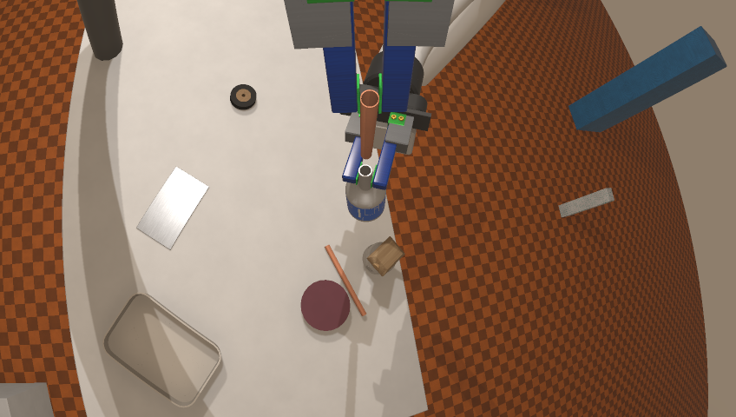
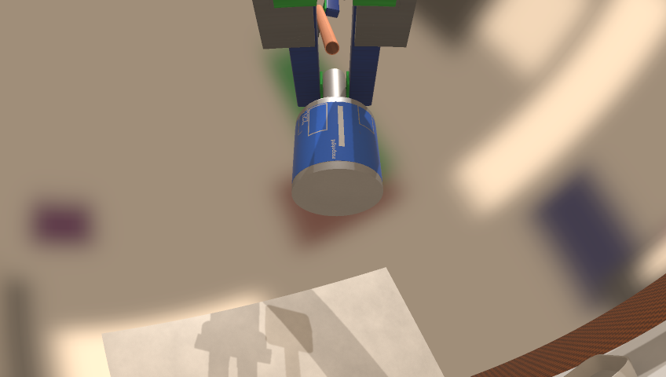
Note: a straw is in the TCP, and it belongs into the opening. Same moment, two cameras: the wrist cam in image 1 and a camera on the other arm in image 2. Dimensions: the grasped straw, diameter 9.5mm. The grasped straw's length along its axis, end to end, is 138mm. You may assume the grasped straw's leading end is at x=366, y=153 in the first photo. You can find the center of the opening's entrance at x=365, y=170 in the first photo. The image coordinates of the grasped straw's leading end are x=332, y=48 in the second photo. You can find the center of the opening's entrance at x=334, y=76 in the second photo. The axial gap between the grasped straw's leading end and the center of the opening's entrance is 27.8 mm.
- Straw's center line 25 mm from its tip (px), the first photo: x=366, y=147
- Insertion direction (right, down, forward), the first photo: [0.00, 0.36, 0.93]
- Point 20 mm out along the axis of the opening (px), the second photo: x=333, y=57
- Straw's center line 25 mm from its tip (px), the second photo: x=328, y=38
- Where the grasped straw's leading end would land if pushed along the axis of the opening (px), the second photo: x=332, y=74
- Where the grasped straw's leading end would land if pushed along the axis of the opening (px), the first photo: x=366, y=168

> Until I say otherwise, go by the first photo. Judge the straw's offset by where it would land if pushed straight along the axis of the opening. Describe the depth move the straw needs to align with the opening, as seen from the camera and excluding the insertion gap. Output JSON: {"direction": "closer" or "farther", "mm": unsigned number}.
{"direction": "closer", "mm": 2}

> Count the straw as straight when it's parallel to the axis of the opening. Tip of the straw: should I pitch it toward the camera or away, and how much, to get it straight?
Toward, 18°

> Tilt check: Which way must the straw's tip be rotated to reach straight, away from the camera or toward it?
The tip must be rotated 18° toward the camera.

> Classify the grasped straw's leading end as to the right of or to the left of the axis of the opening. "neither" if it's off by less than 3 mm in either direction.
neither
